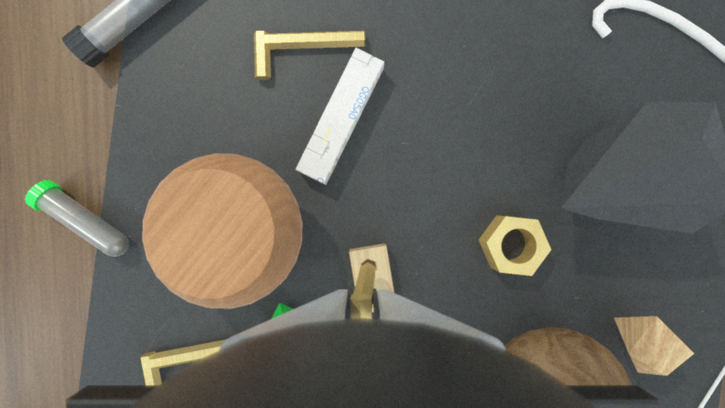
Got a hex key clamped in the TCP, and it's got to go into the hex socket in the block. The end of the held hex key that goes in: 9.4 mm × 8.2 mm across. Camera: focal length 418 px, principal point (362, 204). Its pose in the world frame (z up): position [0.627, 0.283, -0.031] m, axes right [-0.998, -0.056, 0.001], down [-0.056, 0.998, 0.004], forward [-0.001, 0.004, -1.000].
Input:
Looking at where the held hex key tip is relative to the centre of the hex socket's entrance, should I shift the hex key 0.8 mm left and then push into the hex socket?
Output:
No. That move goes the wrong way. Tilt the hex key's back end 3.3 deg right and 4.6 deg up in the image, pivoting on its tip. Roll it 9.4 deg counterclockwise, as seen from its back end. Shift the hex key 0.8 mm right. Then slide it straight in.

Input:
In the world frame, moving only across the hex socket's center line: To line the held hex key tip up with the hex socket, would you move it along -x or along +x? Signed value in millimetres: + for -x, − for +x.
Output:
+0.8

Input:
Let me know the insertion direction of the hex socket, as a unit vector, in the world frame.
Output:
[0.00, 0.00, -1.00]

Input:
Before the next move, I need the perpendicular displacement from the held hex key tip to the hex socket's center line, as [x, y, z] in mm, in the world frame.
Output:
[-0.8, 0.2, 0.0]

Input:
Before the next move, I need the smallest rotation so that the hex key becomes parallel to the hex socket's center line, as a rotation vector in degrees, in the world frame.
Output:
[5, -3, 0]

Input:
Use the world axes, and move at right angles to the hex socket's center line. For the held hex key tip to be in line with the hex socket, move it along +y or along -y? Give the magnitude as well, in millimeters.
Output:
+y, 0.2 mm

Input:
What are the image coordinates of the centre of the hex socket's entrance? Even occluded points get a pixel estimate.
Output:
(369, 267)

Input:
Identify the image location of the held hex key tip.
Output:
(368, 270)

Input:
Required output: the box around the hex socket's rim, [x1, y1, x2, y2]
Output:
[361, 259, 376, 275]

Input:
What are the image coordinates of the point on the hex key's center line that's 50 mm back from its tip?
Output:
(362, 298)

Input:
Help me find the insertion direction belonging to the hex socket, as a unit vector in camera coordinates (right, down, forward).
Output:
[0.00, 0.00, 1.00]

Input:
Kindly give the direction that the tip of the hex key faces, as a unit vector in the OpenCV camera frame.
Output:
[0.06, -0.08, 0.99]

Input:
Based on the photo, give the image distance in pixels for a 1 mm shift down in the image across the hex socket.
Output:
1.7

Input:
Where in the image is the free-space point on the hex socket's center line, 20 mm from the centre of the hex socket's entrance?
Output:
(369, 273)

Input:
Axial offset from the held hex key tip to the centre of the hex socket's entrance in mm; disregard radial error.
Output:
Can't tell exactly when looking along the axis: probably 0 to 23 mm. A side view would help.

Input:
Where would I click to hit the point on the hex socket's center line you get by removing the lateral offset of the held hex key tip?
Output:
(369, 270)

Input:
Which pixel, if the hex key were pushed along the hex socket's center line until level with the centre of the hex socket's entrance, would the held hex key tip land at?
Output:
(367, 266)
